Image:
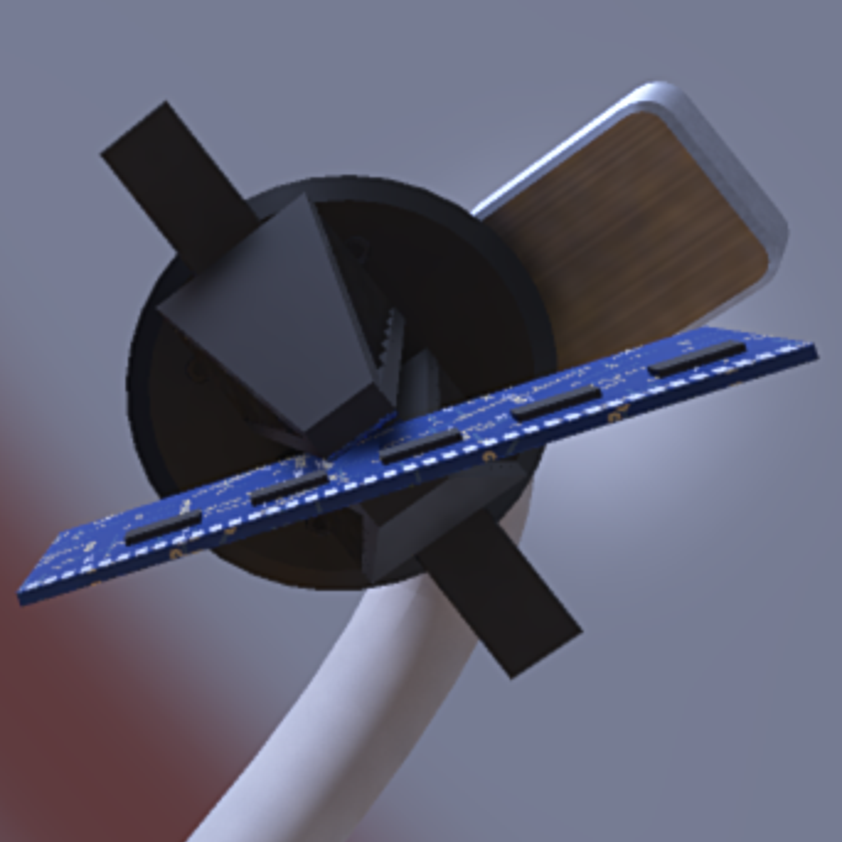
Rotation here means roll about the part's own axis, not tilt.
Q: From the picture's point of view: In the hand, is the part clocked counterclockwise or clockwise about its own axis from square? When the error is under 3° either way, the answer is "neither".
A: clockwise
